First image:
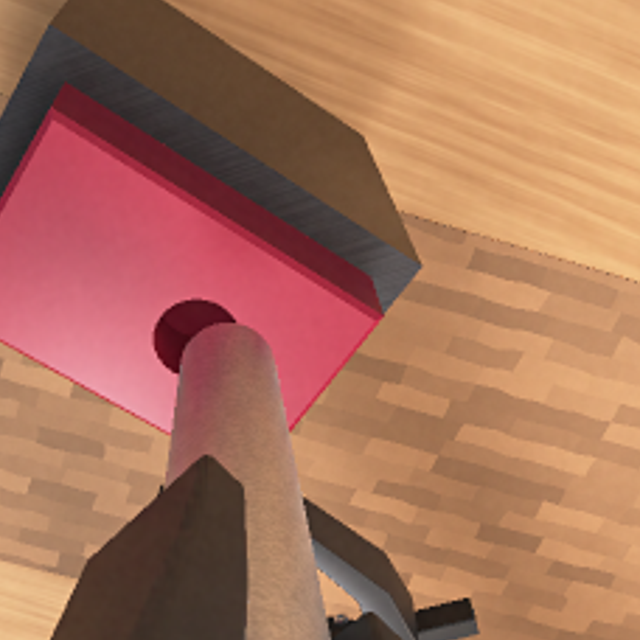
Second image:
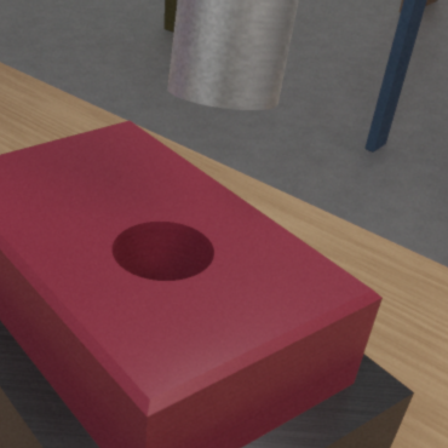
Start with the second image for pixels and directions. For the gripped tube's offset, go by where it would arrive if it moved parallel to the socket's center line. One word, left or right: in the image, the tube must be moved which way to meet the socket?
left

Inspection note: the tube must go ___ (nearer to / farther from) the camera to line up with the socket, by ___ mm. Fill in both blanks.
Nearer to, 5.3 mm

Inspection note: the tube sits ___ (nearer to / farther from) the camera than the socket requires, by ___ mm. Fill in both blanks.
Farther from, 5.3 mm

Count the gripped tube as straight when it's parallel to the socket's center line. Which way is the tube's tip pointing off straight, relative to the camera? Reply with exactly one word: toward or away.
toward

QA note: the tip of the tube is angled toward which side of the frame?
Left

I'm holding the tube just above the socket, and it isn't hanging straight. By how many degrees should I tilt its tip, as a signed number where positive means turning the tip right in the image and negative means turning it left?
3.5°
